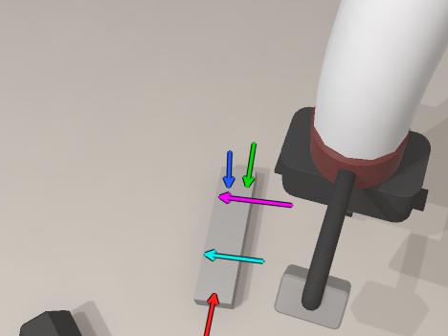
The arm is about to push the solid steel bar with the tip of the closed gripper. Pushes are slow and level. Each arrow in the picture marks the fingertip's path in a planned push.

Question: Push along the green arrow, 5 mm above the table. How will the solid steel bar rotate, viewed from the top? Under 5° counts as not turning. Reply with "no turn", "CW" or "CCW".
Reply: no turn
